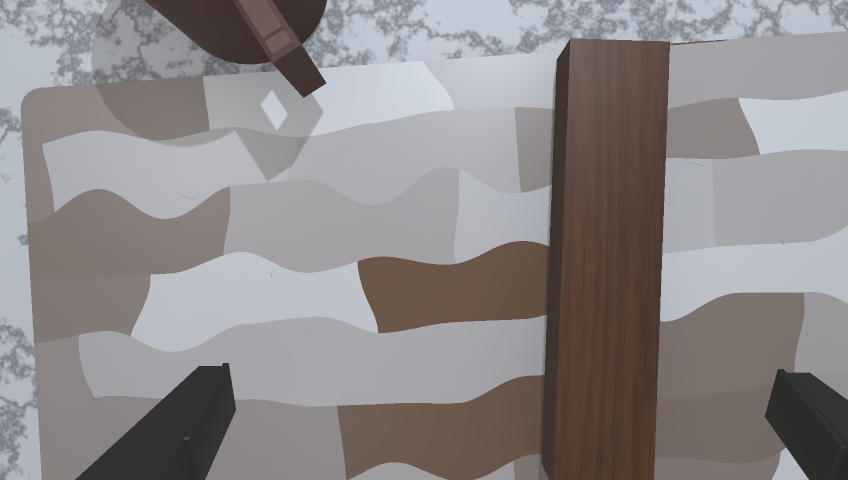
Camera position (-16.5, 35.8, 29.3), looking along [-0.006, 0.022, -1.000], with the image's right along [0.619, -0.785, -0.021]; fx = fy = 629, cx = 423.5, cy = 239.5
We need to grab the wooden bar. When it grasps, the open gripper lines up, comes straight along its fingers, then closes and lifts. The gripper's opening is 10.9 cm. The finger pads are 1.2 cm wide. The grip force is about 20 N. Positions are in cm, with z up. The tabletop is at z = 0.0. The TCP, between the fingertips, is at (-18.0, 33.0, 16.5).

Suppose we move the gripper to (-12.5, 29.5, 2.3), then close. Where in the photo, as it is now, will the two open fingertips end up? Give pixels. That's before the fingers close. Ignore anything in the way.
(482, 262) and (739, 264)

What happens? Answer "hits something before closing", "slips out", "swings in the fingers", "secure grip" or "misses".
secure grip
